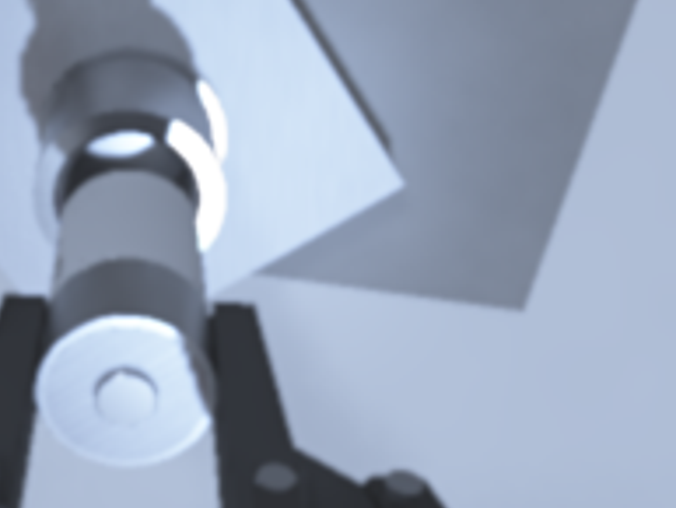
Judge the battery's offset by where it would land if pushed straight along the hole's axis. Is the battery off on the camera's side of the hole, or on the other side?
the camera's side

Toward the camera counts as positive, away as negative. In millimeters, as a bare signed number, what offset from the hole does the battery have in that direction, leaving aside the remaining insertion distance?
6.9
